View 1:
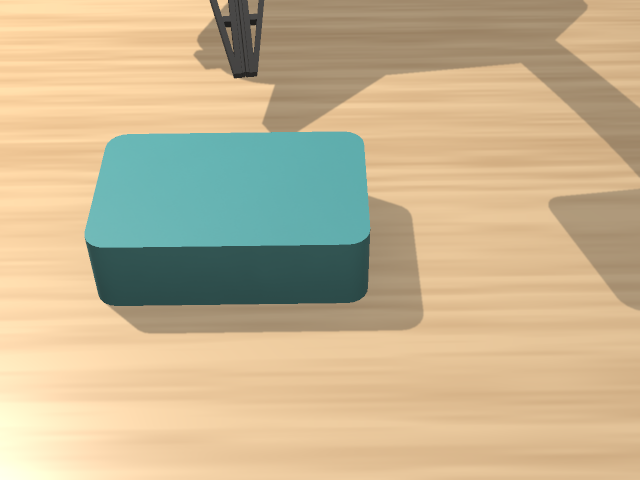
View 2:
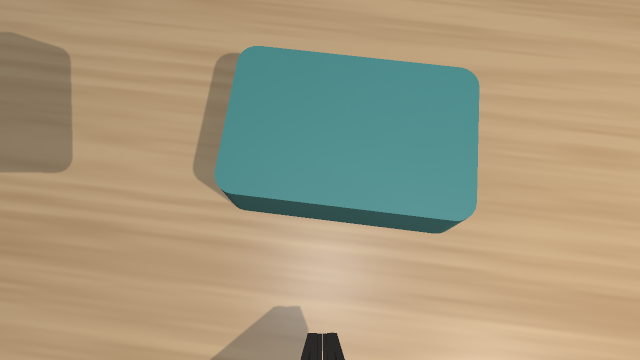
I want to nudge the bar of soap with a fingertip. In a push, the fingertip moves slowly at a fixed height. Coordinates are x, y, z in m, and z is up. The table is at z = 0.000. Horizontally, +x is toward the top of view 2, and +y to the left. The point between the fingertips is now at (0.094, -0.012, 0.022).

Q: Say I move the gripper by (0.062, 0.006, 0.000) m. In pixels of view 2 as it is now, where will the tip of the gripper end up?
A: (305, 165)

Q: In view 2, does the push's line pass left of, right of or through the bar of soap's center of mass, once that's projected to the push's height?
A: Left of it

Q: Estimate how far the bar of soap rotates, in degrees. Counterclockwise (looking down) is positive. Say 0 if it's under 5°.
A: -13

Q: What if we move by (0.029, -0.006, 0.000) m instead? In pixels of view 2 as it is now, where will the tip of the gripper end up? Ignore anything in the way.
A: (340, 255)

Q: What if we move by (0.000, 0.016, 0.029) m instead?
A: (260, 351)
